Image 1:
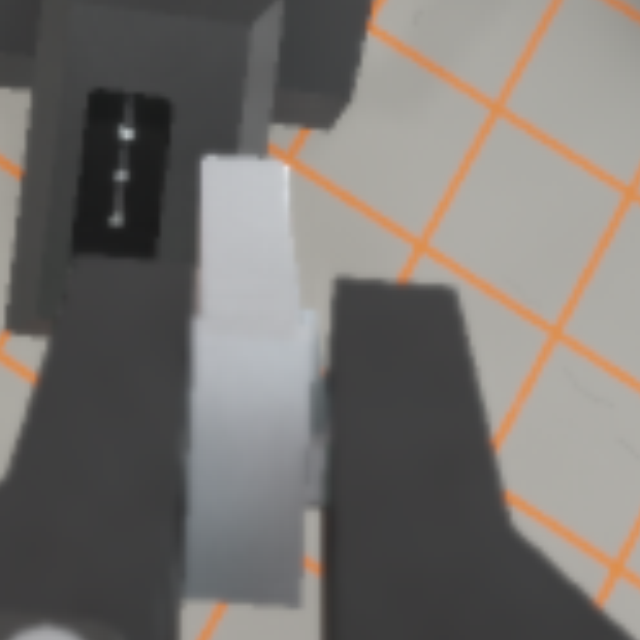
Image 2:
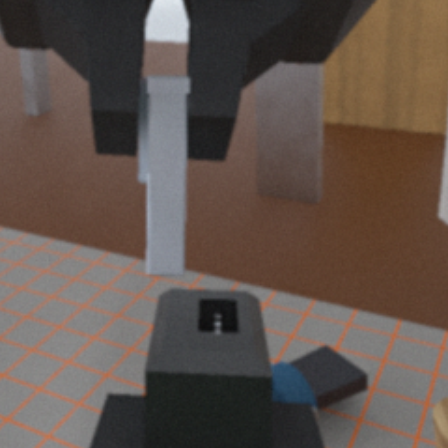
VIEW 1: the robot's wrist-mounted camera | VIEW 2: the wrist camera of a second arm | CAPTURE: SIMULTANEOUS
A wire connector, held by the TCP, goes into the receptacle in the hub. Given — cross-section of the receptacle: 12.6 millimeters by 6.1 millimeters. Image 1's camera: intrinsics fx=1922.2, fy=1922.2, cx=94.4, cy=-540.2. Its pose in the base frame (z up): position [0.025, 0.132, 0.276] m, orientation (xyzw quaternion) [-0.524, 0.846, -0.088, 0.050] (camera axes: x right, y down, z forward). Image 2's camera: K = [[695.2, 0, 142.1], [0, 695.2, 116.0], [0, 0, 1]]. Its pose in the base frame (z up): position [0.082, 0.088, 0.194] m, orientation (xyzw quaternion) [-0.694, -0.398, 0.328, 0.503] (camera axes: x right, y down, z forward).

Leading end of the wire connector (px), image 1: [240, 247]
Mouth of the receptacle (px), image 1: [121, 182]
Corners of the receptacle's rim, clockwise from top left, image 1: [88, 86], [174, 98], [153, 279], [67, 267]
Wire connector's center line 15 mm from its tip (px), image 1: [243, 349]
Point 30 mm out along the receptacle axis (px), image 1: [103, 359]
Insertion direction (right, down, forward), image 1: [0.05, 0.06, 1.00]
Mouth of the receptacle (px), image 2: [218, 314]
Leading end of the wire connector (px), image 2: [165, 264]
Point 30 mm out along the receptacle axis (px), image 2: [220, 121]
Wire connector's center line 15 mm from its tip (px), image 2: [166, 167]
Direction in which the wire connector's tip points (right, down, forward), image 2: [-0.01, 1.00, 0.09]
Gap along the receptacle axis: 8 mm
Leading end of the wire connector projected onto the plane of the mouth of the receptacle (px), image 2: [165, 310]
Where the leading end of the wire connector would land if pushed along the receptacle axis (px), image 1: [237, 209]

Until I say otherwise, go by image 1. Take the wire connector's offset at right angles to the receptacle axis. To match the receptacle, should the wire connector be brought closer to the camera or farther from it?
Closer

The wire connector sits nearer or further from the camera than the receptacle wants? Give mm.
Further, 2 mm.

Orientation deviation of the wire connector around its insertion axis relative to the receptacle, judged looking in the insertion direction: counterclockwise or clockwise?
counterclockwise

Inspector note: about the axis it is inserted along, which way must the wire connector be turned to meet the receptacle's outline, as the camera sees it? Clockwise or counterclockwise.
clockwise

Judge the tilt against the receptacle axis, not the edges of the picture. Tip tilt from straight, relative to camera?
2° toward the camera.

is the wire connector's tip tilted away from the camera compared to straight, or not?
no

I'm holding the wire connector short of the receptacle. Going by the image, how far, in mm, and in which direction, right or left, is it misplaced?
8 mm, right

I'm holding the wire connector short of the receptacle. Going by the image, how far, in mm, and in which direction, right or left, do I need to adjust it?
8 mm, left

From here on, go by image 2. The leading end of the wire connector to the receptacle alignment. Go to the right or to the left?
Right

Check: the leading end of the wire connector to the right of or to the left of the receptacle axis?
Left
